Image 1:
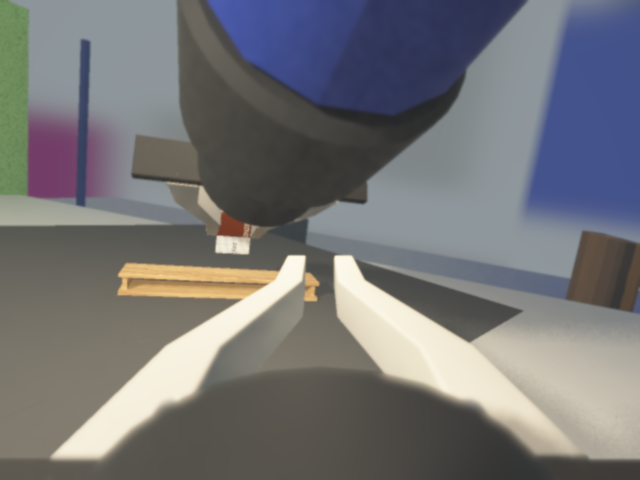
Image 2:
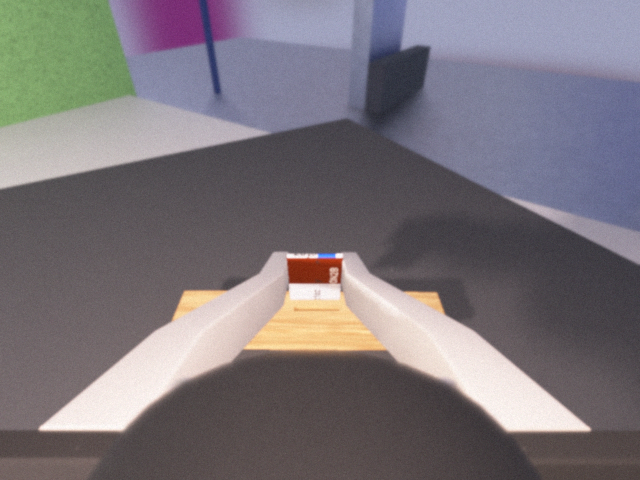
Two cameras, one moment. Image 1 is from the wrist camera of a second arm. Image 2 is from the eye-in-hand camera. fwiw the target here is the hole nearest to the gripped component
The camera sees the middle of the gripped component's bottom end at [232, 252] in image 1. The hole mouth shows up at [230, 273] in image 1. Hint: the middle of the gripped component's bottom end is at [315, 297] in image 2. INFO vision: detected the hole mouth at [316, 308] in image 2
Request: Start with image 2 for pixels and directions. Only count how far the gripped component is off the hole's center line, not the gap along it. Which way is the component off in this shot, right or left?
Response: It's off to the left.

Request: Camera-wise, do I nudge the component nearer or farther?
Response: farther

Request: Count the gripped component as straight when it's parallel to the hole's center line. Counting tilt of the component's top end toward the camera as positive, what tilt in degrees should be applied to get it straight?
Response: -9°

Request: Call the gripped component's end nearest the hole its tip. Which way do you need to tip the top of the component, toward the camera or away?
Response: away
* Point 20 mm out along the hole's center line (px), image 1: [232, 248]
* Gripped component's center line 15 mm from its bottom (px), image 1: [234, 234]
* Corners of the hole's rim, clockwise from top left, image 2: [294, 306], [339, 306], [339, 311], [293, 310]
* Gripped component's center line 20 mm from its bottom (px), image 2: [314, 273]
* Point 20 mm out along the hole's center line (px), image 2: [317, 282]
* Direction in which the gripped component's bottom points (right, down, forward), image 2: [0.00, 0.69, 0.73]
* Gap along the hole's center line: 18.3 mm
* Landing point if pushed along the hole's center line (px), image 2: [314, 321]
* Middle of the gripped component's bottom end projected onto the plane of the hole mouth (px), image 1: [229, 276]
